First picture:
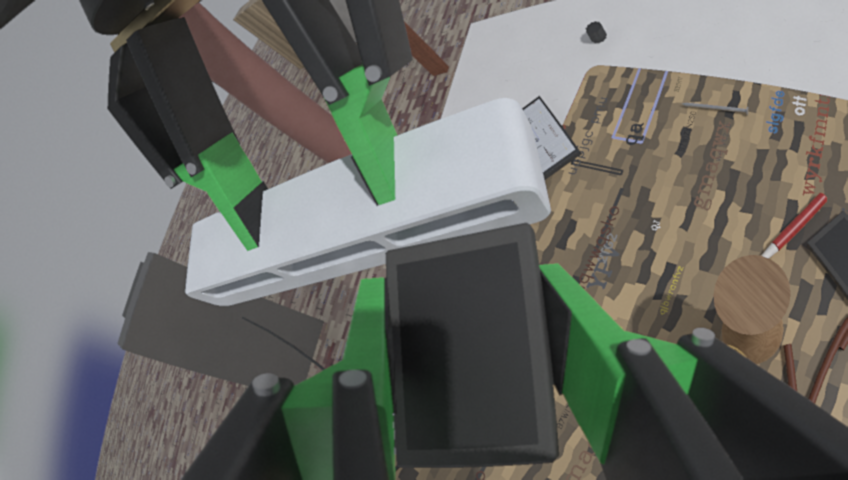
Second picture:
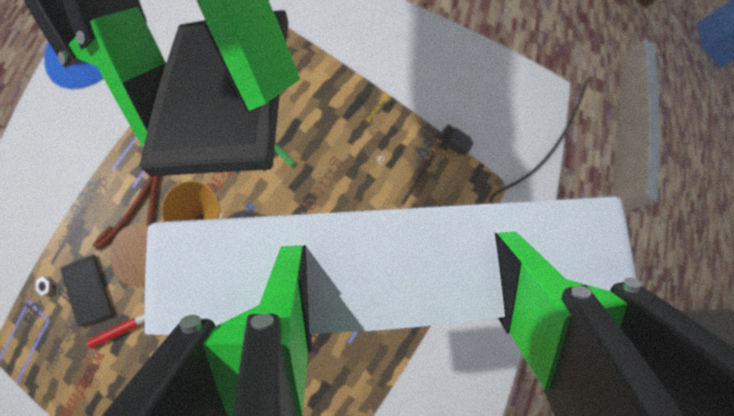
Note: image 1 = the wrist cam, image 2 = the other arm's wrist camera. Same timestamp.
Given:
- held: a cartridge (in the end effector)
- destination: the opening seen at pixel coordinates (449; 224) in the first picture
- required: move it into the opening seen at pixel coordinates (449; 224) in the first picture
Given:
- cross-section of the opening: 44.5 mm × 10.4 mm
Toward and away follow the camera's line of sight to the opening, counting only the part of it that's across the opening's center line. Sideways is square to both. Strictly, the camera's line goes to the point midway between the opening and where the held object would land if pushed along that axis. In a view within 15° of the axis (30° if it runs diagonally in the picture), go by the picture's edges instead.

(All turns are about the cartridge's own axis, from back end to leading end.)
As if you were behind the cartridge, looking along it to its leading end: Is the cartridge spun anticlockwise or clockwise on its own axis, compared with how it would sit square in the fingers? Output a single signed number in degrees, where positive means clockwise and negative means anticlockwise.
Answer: -25
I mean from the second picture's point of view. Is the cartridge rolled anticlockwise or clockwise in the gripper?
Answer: Clockwise
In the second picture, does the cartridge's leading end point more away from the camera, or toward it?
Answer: Toward
